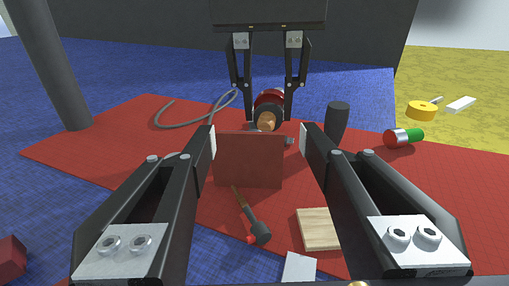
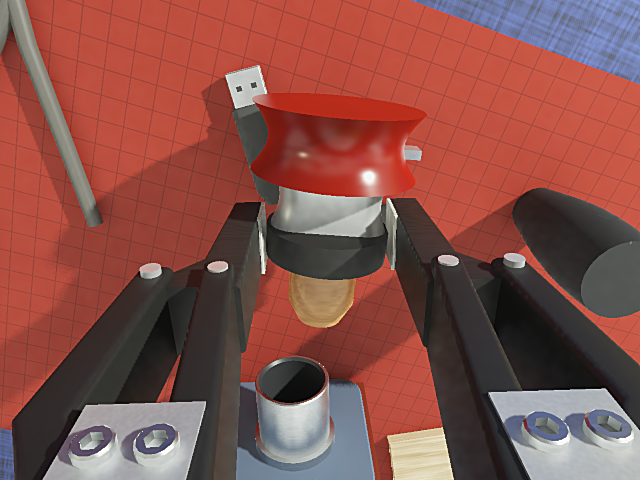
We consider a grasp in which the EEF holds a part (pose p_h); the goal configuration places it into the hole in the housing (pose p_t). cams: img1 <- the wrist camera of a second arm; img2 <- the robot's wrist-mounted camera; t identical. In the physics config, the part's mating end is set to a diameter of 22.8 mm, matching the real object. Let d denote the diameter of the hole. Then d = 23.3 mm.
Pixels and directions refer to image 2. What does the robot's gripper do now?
Swing the part's rear end 6° left, pivoting on its leading end. Move the part 11 mm left and 1 mm toward the camera. Then guide it straight in.

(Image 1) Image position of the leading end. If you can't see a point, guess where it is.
[264, 128]

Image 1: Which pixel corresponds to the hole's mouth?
[254, 139]

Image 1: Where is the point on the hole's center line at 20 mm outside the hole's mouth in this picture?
[255, 130]

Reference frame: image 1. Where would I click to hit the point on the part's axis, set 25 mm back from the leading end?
[267, 119]

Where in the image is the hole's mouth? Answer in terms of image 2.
[292, 378]

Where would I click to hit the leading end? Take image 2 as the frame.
[319, 315]

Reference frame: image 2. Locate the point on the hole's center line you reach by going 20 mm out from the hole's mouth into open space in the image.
[289, 334]

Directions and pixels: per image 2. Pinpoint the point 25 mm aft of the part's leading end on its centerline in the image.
[325, 251]

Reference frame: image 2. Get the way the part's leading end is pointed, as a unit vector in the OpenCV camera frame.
[-0.08, 0.92, 0.39]

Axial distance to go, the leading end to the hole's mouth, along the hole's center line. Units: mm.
27 mm

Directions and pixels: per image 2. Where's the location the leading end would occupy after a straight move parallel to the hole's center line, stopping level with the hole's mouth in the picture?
[320, 375]

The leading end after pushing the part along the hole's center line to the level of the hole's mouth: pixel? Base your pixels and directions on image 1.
[263, 139]
